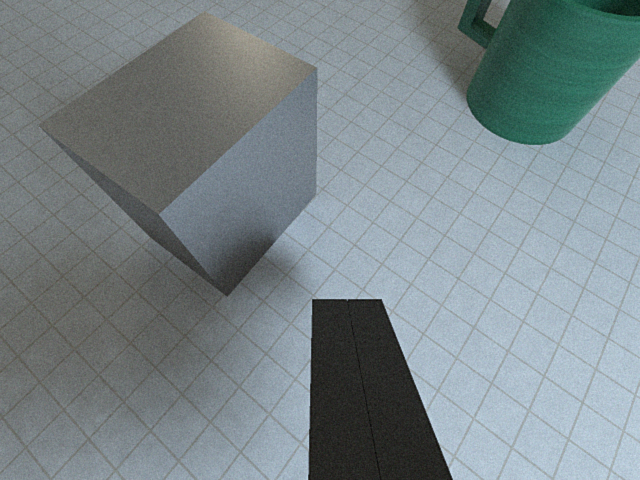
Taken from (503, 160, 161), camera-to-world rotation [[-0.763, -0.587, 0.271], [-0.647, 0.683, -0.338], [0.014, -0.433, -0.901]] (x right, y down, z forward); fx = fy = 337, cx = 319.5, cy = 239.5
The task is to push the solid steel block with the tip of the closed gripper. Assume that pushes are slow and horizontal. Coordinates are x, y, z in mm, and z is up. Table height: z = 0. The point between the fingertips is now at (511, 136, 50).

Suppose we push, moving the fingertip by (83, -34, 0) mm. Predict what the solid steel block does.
It slides, and turns counterclockwise by about 30° (seen from above).

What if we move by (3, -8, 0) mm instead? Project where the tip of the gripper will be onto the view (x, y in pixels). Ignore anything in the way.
(352, 299)

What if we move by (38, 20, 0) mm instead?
(219, 294)
